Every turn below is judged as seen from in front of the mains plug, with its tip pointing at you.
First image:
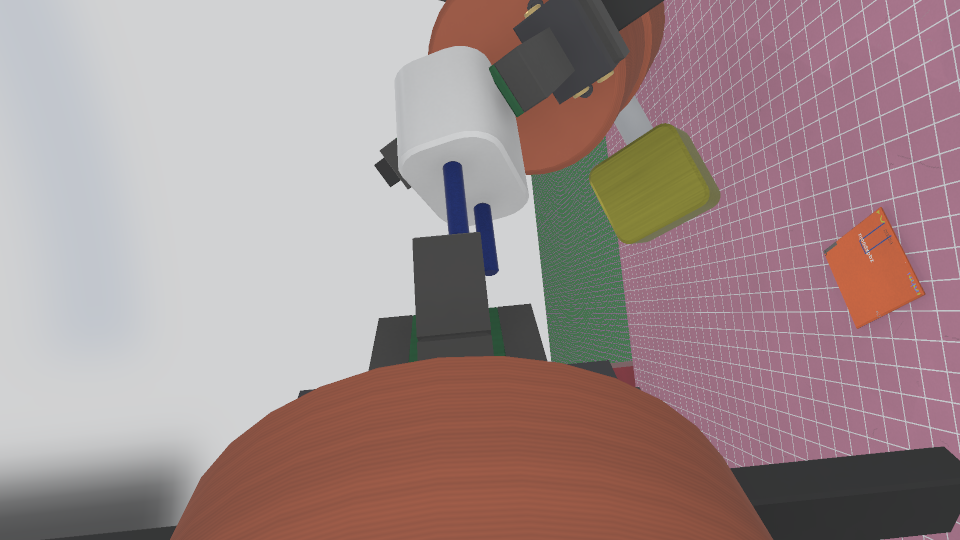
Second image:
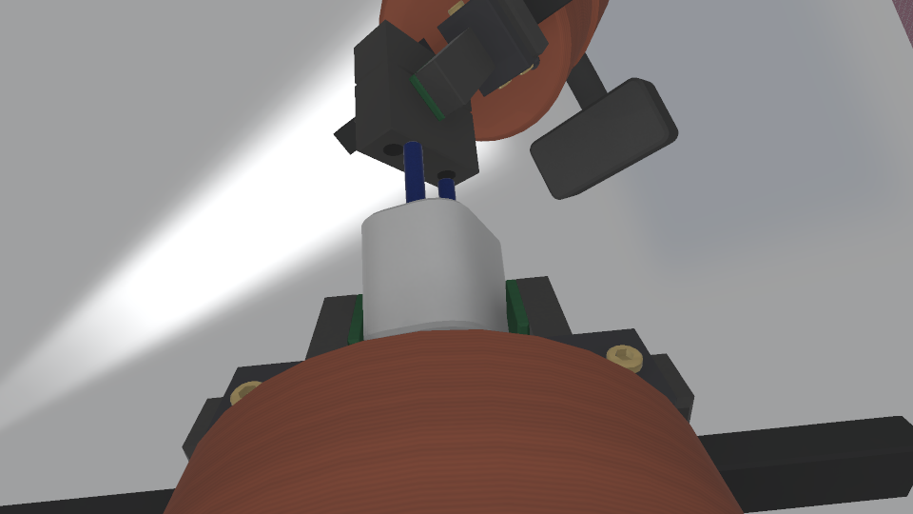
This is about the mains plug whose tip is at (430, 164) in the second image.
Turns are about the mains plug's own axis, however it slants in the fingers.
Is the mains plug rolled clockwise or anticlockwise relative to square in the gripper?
Clockwise
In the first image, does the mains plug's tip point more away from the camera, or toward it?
Toward
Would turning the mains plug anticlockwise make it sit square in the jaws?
Yes
